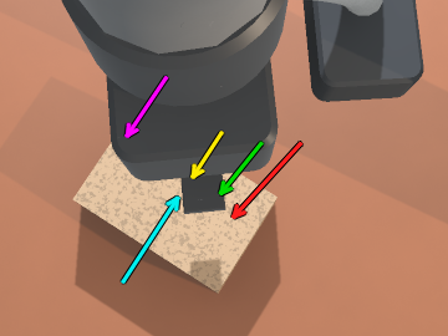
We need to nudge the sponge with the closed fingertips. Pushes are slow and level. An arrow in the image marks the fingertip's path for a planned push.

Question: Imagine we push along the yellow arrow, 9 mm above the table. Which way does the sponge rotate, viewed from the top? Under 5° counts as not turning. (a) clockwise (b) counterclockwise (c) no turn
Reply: c
